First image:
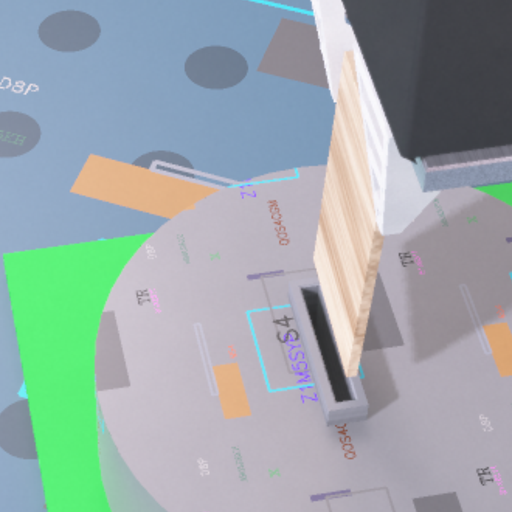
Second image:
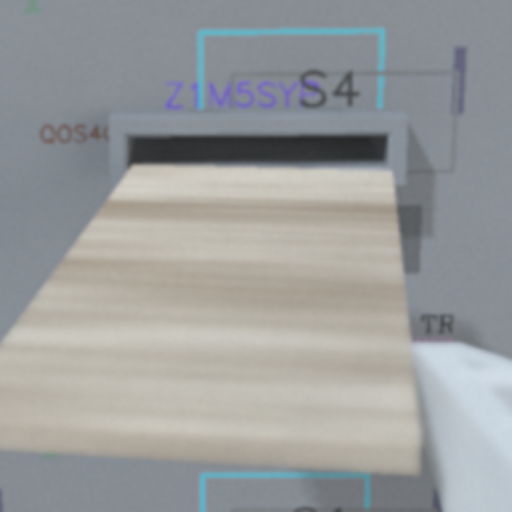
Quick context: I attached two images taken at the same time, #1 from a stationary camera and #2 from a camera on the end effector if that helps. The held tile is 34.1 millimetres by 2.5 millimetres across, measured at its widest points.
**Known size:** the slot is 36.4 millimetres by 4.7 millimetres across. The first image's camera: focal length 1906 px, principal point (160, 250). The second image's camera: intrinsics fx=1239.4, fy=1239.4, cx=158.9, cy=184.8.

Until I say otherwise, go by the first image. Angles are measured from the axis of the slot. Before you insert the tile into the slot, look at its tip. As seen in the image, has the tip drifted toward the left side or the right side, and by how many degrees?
The left side, 2 degrees
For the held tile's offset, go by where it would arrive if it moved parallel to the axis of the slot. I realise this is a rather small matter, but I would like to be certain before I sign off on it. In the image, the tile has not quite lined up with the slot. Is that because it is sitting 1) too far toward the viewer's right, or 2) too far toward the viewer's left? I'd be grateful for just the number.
1
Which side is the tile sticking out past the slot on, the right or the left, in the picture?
right
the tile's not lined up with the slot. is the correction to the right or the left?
to the left
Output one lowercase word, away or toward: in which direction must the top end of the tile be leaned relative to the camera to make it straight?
away
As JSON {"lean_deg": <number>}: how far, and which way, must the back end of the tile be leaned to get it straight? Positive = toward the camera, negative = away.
{"lean_deg": -7}
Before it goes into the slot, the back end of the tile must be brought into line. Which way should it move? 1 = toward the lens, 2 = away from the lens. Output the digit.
2
